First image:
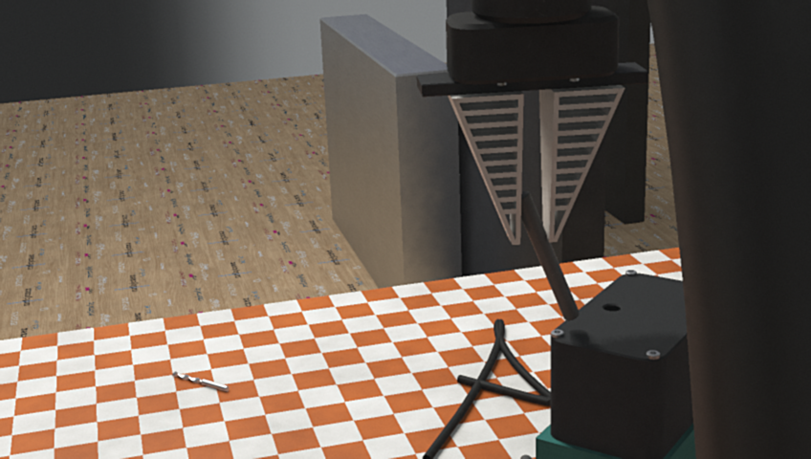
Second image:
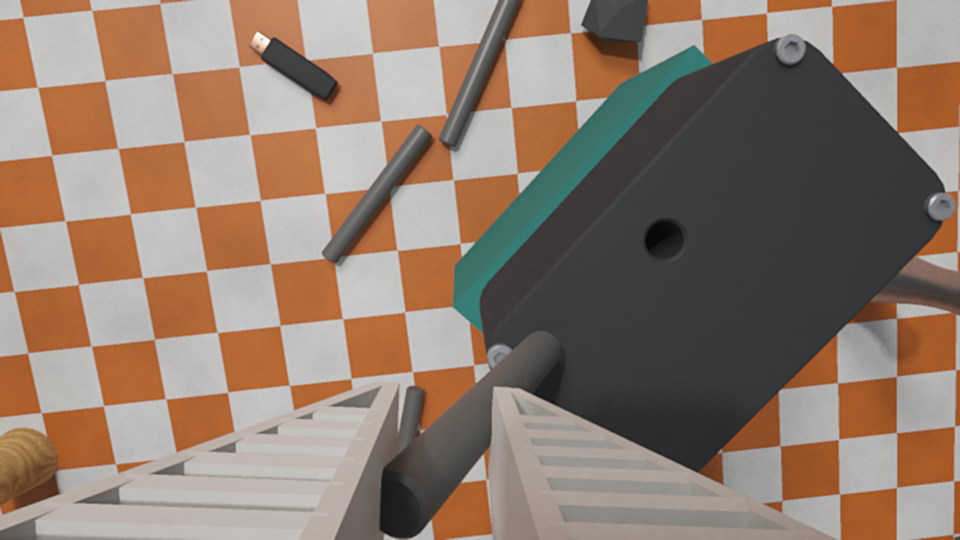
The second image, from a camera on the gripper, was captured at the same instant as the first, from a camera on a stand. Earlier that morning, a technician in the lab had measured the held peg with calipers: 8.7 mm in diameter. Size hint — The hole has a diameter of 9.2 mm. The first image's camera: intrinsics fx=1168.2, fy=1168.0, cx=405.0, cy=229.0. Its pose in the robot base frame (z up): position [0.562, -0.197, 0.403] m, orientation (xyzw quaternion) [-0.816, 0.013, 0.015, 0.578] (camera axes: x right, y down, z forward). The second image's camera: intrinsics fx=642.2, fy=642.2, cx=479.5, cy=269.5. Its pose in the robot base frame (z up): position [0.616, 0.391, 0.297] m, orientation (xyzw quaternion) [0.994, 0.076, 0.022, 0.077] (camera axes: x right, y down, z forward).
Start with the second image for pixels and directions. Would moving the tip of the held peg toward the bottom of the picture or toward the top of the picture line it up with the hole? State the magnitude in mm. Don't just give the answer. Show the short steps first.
Tip at [542, 348], hole at [665, 240]
Gap along the axis ≈ 7.8 mm
Pushed straight in, it lands at [538, 339]
Its miss has a component of 98.3 px toward the bottom of the picture
Scale that way ≈ 4.18 px/mm
Offset = 98.3 / 4.18 = 23.5 mm
So: Up, 23.5 mm
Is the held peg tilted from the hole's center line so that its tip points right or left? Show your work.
Tip at [542, 348]
50 mm back along its center line: [462, 433]
If it were straight, that would be at [586, 442]
The difference has a component of 120.9 px left
At about 6.63 px/mm, that's 120.9 / 6.63 = 18.2 mm
Its back end leans asin(18.2 / 50) = 21° that way, so its tip points right
So: Right
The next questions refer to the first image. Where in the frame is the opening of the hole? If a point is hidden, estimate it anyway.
[612, 307]
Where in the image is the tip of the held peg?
[572, 316]
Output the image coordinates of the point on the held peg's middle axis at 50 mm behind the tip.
[537, 234]
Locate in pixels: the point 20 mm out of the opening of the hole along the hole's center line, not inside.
[612, 272]
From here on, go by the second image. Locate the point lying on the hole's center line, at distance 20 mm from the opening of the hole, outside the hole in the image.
[697, 251]
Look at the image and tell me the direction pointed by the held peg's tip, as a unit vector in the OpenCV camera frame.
[0.33, -0.14, 0.93]
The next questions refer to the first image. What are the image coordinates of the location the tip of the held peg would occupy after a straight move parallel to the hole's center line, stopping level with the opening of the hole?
[572, 330]
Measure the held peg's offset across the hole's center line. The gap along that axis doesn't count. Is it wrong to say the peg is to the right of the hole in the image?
Yes
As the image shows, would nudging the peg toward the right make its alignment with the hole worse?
No
